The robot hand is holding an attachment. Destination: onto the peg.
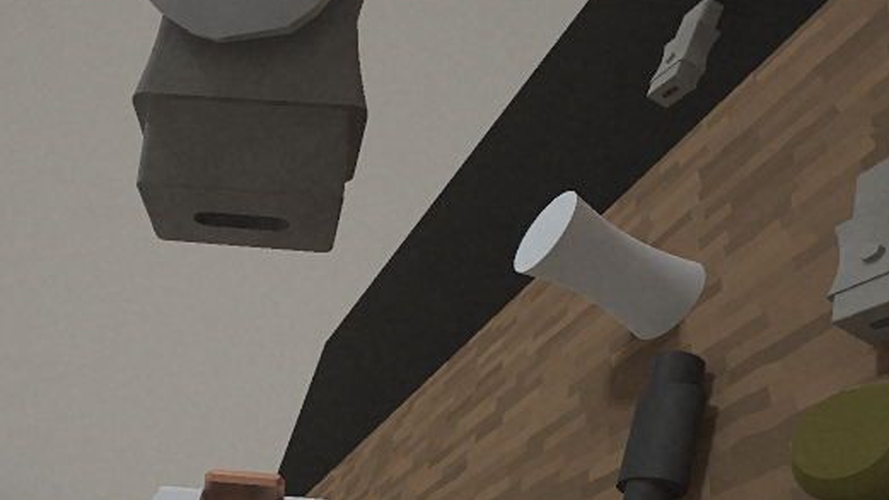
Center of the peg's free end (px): [245, 473]
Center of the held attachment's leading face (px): [240, 221]
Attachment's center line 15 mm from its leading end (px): [255, 97]
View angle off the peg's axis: 61.8 degrees
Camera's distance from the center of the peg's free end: 8.0 cm
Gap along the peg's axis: 29 mm
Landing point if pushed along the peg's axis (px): [224, 462]
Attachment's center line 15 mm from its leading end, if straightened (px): [251, 67]
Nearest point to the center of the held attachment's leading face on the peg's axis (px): [264, 226]
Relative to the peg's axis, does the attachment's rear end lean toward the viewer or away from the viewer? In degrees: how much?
32.4 degrees away
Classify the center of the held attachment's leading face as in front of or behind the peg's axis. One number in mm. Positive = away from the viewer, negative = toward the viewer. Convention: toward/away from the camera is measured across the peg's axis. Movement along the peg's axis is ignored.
+3
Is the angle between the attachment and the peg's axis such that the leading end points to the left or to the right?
Left
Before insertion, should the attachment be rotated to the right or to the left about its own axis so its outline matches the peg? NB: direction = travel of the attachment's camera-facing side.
Right
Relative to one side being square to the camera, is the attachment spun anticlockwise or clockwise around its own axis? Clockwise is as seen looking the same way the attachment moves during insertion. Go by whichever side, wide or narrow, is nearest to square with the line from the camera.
Clockwise
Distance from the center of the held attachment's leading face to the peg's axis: 4 mm
